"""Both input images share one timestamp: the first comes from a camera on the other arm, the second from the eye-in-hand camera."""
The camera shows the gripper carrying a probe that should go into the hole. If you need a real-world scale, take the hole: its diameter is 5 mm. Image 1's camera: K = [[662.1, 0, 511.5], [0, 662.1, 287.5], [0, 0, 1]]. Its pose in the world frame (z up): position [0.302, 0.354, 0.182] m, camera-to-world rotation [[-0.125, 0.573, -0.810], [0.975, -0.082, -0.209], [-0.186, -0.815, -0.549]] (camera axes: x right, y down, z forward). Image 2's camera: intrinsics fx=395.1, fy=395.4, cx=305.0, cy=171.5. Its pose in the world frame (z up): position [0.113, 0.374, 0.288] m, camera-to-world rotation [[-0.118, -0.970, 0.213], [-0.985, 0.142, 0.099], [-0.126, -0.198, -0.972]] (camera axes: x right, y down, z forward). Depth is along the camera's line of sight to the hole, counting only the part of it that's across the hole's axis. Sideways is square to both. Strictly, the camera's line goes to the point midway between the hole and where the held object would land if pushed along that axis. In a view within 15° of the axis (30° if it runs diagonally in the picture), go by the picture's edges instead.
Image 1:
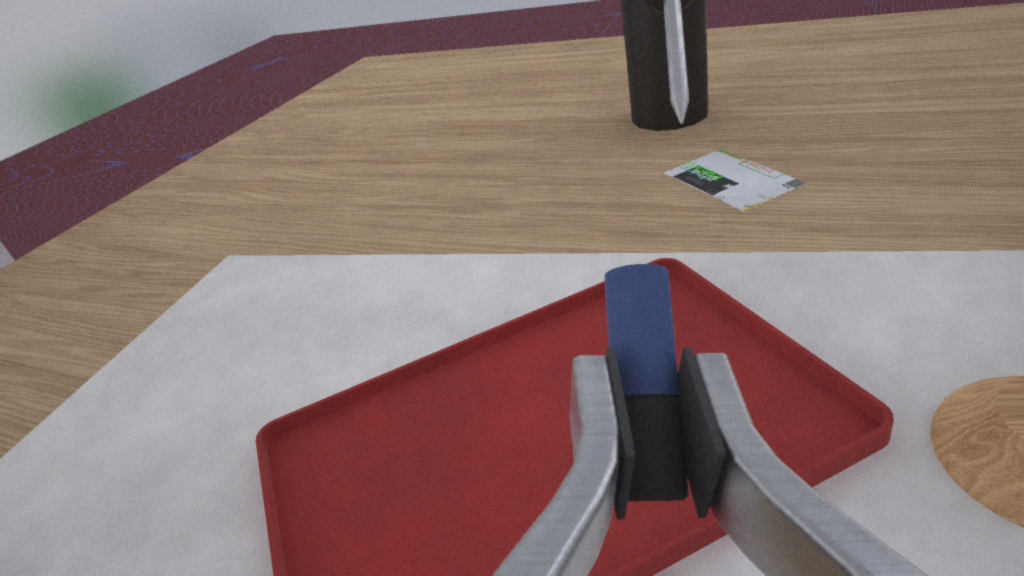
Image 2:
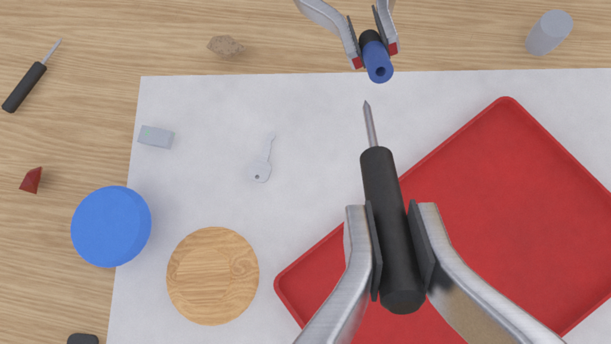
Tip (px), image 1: (681, 122)
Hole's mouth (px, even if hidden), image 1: (636, 274)
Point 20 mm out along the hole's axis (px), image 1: (628, 179)
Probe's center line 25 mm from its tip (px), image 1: (673, 25)
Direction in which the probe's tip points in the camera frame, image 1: [-0.03, 0.92, -0.39]
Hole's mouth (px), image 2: (381, 72)
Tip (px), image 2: (365, 100)
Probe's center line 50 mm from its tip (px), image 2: (382, 191)
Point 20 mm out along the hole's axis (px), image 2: (388, 92)
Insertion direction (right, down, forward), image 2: [-0.01, -0.63, 0.77]
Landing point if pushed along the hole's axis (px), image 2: (357, 69)
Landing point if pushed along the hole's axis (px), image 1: (696, 263)
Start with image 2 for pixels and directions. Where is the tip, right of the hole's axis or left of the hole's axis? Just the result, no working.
Left
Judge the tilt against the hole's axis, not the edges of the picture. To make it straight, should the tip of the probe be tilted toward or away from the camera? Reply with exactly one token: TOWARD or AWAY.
AWAY
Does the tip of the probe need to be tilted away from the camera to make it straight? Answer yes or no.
yes
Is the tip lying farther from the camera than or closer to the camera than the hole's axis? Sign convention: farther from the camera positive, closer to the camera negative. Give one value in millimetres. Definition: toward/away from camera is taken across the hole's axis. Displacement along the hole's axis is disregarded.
-5
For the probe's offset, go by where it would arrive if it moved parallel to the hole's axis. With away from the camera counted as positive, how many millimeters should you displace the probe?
5 mm
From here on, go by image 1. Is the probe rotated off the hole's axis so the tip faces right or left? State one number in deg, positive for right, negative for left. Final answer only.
-1
